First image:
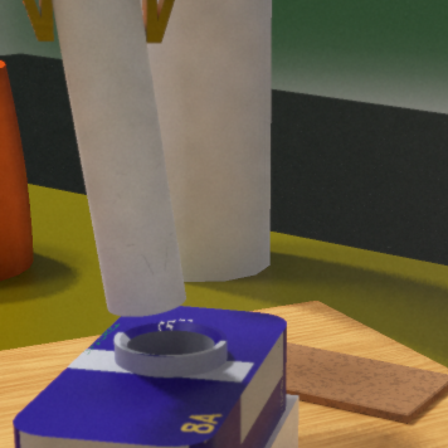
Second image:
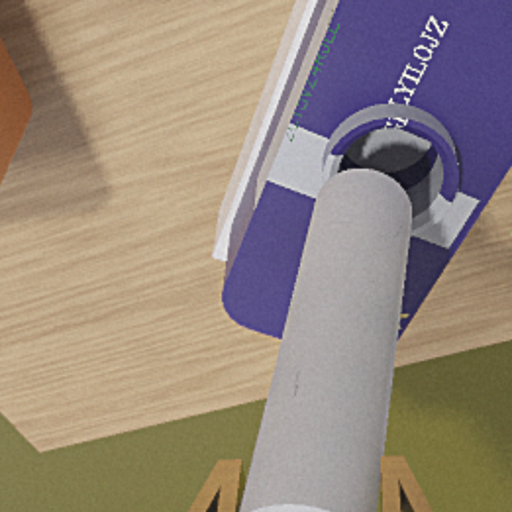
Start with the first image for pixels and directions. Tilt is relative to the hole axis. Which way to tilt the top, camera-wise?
Away from the camera.
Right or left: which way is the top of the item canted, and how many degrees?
Left, 7 degrees
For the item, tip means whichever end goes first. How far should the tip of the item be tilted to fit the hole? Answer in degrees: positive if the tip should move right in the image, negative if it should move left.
-7°
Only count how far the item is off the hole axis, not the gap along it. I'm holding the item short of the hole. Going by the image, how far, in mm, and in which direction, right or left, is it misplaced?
6.1 mm, left
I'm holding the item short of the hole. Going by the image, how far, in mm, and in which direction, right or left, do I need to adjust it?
6.1 mm, right
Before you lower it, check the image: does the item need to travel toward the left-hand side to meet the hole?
No
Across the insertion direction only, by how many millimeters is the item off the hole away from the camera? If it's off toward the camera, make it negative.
-1.0 mm
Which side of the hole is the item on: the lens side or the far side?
the lens side
